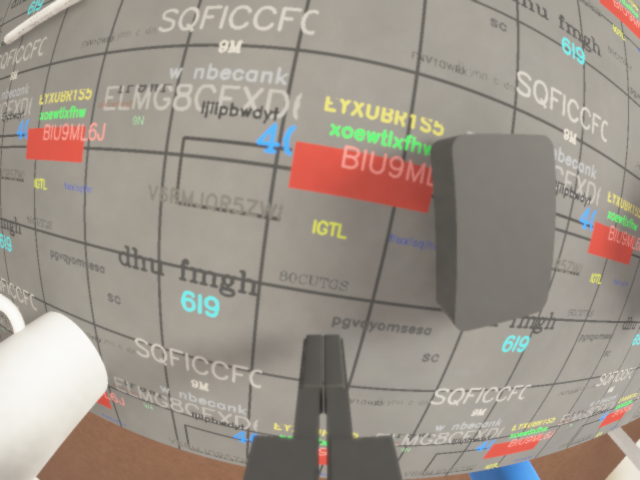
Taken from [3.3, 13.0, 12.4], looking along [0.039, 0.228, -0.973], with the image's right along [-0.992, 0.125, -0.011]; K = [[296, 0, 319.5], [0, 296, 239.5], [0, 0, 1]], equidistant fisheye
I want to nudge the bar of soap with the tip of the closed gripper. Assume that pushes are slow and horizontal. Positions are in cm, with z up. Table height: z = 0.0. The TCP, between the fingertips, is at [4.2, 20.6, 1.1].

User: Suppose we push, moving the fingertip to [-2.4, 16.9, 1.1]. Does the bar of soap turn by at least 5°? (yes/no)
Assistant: no

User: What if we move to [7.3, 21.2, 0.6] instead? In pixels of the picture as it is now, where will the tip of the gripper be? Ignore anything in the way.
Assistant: [263, 357]

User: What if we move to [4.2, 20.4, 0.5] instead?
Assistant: [322, 336]
